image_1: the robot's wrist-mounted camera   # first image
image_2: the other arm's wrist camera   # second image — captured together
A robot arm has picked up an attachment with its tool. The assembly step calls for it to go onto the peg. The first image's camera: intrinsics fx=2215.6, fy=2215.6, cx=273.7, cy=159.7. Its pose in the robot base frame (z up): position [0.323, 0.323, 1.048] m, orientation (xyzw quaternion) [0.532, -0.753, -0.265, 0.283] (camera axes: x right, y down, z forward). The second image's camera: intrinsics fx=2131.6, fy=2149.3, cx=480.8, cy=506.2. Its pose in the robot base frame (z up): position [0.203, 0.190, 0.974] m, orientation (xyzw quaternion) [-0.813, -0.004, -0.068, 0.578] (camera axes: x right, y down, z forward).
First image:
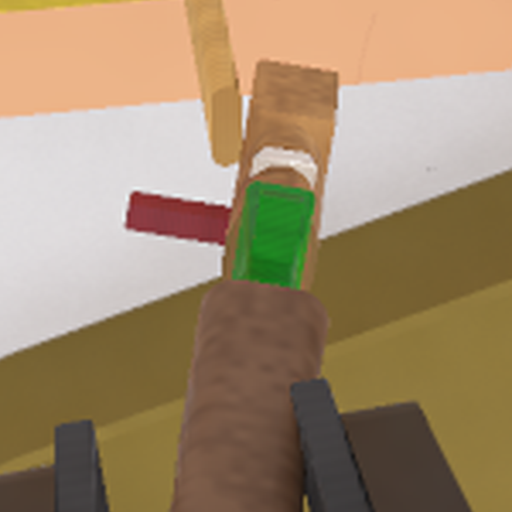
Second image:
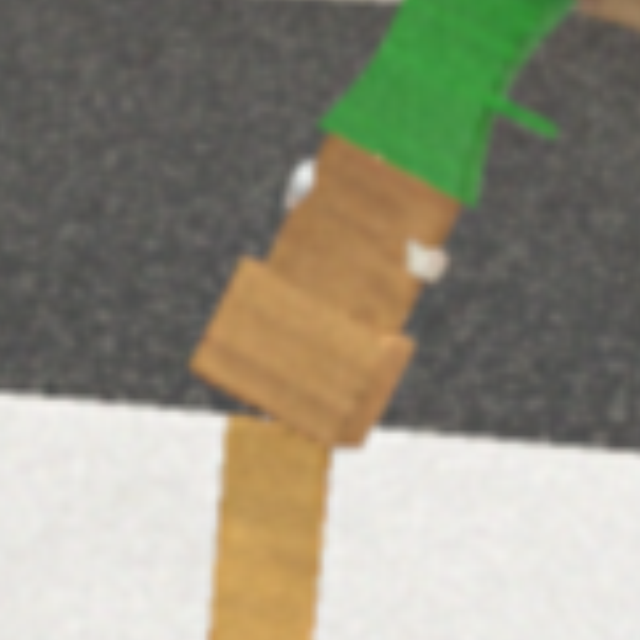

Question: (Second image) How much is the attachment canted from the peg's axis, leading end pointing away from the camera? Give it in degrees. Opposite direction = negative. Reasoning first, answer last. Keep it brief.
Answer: If it were straight, the attachment would be seen about 73° from end-on
It's seen about 80° from end-on
Its back end leans 80 - 73 = 7° further from the camera, so its leading end points nearer to the camera
=> -7

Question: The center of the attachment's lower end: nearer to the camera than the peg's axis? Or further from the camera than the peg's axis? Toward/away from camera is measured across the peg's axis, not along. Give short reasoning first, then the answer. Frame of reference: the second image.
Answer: The second image: leading end at (275, 411), peg at (279, 427)
The first image: leading end at (286, 137), peg at (226, 127)
Let g be the gap along the axis, d the offset away from the second image's camera, and s the offset to the right in the second image
s ≈ -0.4 mm
In the second image it looks 1.1 mm out along the axis: 0.95 g + 0.3 d = 1.1
In the first image it looks 4.4 mm across the axis (right is positive): -0.99 d - 0.15 s = 4.4
Solving: g = 2.5 mm, d = -4.4 mm
=> Nearer

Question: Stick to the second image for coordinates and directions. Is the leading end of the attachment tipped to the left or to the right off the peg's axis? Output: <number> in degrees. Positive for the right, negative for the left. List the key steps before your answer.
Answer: Leading end at (275, 411)
20 mm back along its center line: (399, 159)
If it were straight, that would be at (299, 133)
The difference has a component of 102.3 px to the right
At about 14.35 px/mm, that's 102.3 / 14.35 = 7.1 mm
Its back end leans asin(7.1 / 20) = 21° that way, so its leading end points to the left
=> -21

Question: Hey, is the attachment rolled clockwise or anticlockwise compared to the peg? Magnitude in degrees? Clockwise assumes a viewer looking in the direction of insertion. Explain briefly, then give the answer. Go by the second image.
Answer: Across its leading end, its midline runs from (204, 371) to (347, 453)
Matched to the peg, that would run from (200, 371) to (350, 452)
So it's rolled about 9° clockwise
=> 9° clockwise
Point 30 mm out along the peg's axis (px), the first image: (284, 433)
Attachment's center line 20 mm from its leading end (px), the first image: (268, 265)
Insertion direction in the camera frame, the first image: [-0.14, -0.70, 0.70]
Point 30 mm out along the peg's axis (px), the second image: (316, 16)
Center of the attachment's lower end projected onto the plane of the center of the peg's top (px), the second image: (272, 445)
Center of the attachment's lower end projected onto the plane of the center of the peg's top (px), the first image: (281, 115)
